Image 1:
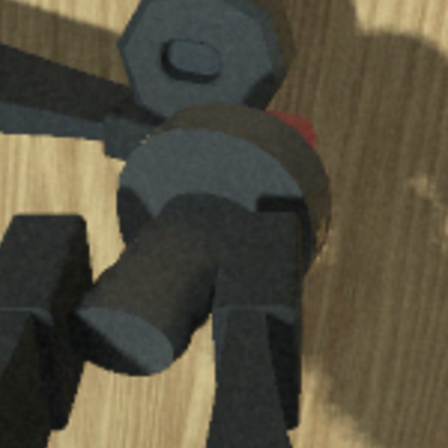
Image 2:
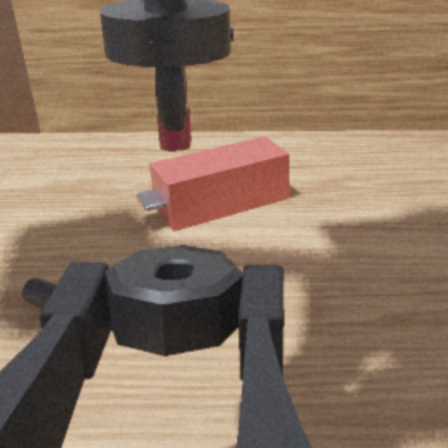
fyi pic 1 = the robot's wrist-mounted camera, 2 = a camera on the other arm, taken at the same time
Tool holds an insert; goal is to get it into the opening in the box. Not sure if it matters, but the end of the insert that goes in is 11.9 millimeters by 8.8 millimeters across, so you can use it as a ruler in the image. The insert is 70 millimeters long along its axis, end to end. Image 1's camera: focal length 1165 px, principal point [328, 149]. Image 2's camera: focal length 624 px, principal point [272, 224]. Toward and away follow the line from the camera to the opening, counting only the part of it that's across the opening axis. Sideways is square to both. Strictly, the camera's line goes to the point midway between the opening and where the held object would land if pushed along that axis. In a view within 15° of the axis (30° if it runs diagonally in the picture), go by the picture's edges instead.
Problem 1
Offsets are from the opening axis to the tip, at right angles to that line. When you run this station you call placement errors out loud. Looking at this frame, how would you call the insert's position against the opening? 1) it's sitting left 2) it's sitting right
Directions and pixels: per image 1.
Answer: 2

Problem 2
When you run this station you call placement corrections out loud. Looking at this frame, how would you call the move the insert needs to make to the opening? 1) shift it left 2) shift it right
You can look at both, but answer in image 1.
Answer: 1

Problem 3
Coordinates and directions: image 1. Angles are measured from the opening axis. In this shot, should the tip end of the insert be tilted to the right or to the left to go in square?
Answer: It should be tilted to the left.

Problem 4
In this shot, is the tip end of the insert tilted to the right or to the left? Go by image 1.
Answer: It's tilted to the right.

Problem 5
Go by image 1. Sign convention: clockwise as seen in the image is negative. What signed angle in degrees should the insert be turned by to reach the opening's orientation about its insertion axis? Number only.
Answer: -6

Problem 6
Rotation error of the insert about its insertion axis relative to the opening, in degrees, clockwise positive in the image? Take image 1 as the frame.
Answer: -6
